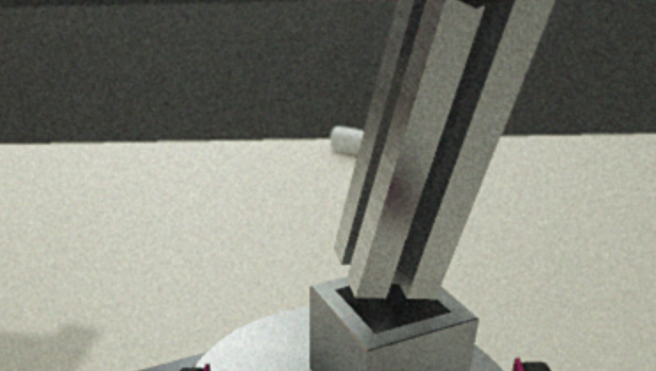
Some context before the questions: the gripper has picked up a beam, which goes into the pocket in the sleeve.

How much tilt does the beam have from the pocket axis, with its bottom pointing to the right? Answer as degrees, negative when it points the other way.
-11.7
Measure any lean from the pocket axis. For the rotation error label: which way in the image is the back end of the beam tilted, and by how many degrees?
Right, 11.7°
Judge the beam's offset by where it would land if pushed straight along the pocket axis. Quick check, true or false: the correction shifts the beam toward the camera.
False
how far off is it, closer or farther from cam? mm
closer, 2 mm
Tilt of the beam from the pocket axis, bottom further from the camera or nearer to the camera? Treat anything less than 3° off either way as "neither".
neither
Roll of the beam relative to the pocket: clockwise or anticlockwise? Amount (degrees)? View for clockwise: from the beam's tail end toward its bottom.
Clockwise, 11.5°
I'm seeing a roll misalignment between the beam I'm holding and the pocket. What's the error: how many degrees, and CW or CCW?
11.5° CW
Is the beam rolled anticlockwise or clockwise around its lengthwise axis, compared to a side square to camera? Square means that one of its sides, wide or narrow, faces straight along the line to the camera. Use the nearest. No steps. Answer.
Anticlockwise
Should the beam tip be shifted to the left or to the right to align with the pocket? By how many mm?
Right, 3 mm
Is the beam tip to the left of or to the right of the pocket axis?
Left
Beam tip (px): [383, 272]
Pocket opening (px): [391, 300]
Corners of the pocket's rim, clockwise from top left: [334, 289], [405, 270], [451, 312], [374, 334]
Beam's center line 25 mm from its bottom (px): [414, 178]
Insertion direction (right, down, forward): [0.02, 0.79, 0.61]
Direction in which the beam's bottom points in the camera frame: [-0.17, 0.75, 0.64]
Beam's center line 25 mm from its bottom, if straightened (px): [390, 173]
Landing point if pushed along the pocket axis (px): [380, 304]
